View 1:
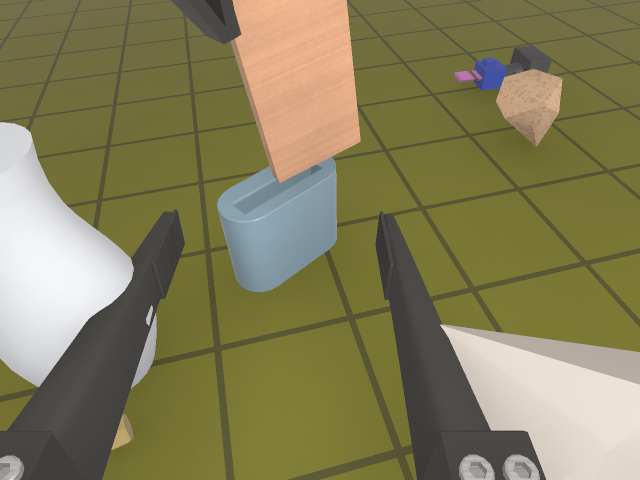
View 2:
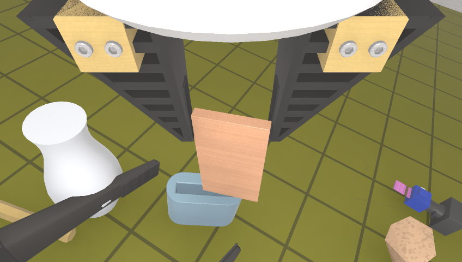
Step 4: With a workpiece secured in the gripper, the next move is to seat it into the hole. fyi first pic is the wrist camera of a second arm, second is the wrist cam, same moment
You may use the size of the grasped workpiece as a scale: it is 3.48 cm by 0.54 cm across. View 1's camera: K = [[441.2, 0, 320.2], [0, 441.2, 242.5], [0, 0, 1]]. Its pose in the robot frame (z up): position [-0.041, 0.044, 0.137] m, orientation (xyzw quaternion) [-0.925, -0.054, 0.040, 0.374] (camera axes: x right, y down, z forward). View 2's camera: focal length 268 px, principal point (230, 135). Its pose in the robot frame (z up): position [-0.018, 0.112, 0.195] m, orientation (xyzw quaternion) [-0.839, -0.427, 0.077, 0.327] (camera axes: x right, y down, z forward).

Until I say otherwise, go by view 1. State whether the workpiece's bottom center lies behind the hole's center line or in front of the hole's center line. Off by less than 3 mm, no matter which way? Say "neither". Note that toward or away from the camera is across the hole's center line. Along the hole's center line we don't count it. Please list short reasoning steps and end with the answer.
View 1: bottom at (317, 158), hole at (279, 184)
View 2: bottom at (230, 192), hole at (205, 189)
Let g be the gap along the axis, d the offset away from view 1's camera, and s the offset to the right in view 1
s ≈ 14.5 mm
In view 1 it looks 7.7 mm out along the axis: 0.79 g + 0.61 d - 0.03 s = 7.7
In view 2 it looks 16.3 mm across the axis (right is positive): 0.55 d + 0.83 s = 16.3
Solving: g = 4.3 mm, d = 7.8 mm
Final answer: Behind

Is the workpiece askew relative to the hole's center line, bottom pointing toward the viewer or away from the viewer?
Away

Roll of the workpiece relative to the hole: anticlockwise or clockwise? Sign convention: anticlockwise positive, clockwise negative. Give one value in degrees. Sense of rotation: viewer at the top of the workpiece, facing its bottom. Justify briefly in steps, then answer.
Across its bottom, its midline runs from (276, 179) to (356, 138)
Matched to the hole, that would run from (282, 185) to (349, 133)
So it's rolled about 14° clockwise
Final answer: -14

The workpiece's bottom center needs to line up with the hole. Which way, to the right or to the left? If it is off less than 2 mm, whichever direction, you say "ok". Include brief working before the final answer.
Bottom at (317, 158), hole at (279, 184)
Gap along the axis ≈ 4.5 mm
Pushed straight in, it lands at (317, 168)
Its miss has a component of 39.3 px to the right
Scale that way ≈ 2.71 px/mm
Offset = 39.3 / 2.71 = 14.5 mm
Final answer: Left

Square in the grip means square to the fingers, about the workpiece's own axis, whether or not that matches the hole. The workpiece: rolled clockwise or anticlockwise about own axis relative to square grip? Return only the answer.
Clockwise

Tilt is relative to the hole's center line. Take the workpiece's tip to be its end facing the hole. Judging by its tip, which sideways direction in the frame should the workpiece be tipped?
Left

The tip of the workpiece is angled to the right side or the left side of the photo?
It is angled to the right side.
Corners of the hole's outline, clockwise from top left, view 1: (233, 203), (310, 159), (322, 166), (245, 212)
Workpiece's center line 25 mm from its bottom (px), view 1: (305, 99)
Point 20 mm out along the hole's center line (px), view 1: (273, 136)
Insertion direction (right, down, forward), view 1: [0.03, 0.70, 0.72]
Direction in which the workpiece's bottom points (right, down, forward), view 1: [0.15, 0.62, 0.77]
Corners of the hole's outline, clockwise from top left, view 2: (177, 182), (232, 186), (233, 196), (175, 192)
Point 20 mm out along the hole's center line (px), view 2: (207, 173)
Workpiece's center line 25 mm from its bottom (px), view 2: (230, 171)
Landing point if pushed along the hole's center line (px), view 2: (229, 195)
